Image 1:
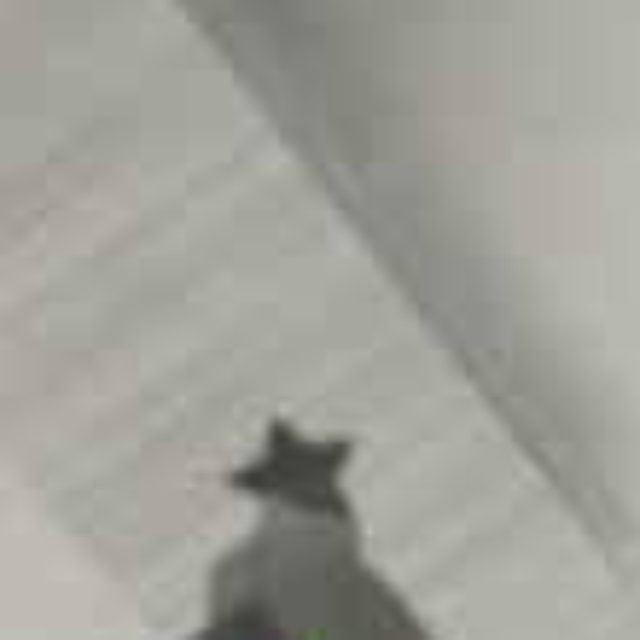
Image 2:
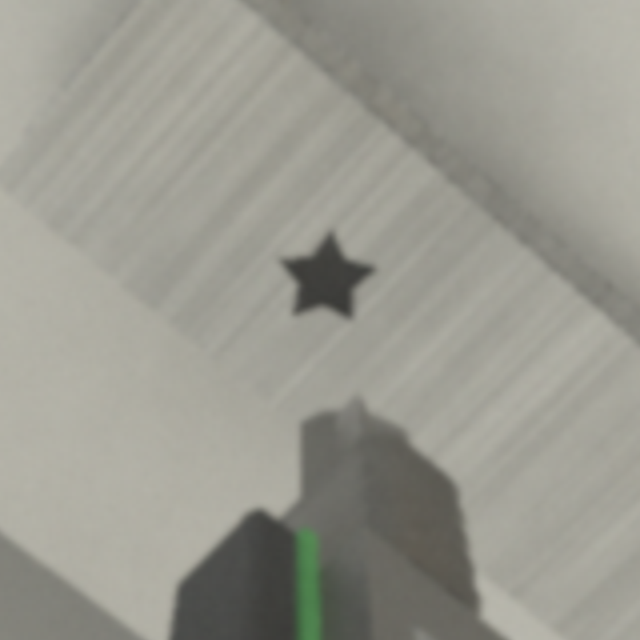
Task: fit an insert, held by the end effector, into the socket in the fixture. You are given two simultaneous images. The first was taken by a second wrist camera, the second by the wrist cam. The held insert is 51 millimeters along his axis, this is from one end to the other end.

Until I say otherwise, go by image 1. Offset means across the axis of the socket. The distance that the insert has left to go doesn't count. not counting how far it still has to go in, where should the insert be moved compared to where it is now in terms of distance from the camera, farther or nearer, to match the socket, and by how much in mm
farther, 5.6 mm
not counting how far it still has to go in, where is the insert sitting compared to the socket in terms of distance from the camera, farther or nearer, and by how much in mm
nearer, 5.6 mm
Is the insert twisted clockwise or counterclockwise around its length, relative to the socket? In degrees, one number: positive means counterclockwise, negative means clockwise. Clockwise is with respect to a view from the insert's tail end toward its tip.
0.0
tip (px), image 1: (291, 533)
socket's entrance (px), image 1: (296, 478)
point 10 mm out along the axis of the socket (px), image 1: (298, 548)
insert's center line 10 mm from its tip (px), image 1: (293, 620)
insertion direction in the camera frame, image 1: [0.01, -0.29, 0.96]
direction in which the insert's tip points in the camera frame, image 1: [0.01, -0.29, 0.96]
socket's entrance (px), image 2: (326, 279)
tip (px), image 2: (350, 421)
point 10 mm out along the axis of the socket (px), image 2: (328, 319)
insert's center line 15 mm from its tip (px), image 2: (357, 511)
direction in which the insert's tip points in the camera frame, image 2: [0.01, -0.29, 0.96]
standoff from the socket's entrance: 19.2 mm
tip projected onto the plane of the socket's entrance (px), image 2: (344, 332)
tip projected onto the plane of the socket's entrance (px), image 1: (287, 400)
